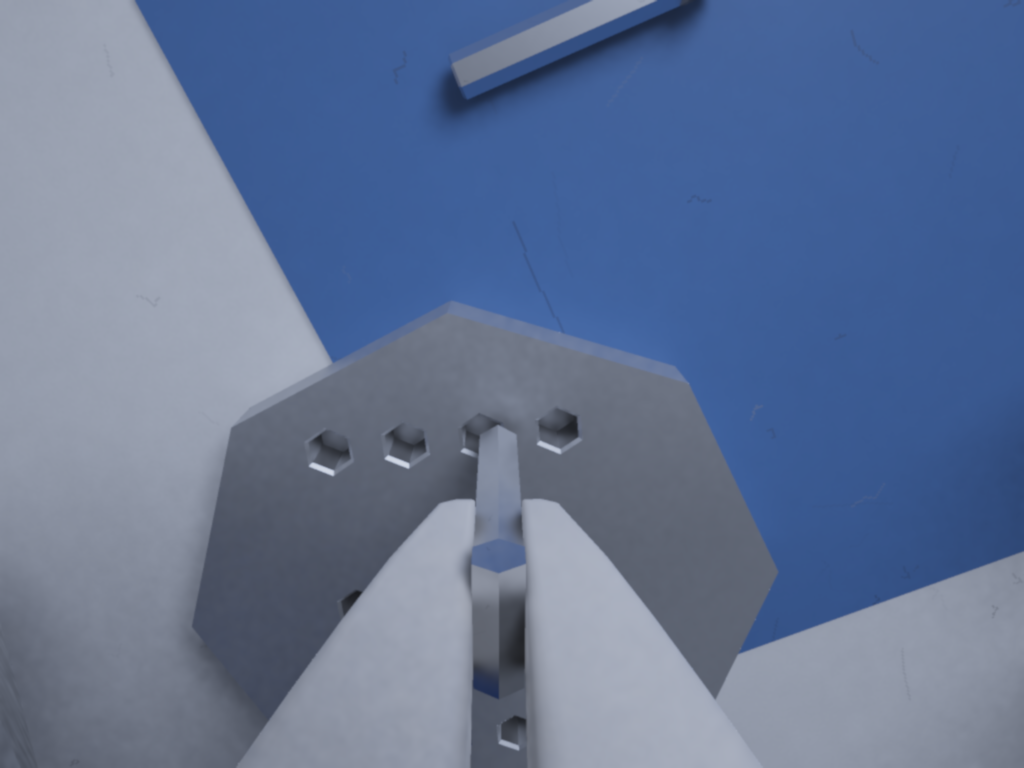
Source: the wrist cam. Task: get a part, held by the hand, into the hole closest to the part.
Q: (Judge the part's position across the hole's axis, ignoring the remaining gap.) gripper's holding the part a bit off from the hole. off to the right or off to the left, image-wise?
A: to the right
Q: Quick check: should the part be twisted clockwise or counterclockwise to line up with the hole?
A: counterclockwise
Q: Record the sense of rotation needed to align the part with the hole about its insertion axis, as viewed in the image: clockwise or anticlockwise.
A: anticlockwise
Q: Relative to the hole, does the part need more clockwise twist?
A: No.
